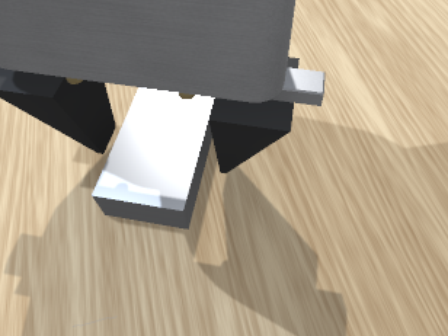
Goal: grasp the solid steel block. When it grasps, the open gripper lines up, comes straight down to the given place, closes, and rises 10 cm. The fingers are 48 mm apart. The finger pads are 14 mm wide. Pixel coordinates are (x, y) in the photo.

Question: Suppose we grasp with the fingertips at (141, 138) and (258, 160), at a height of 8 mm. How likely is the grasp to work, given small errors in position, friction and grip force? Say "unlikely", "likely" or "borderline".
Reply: unlikely
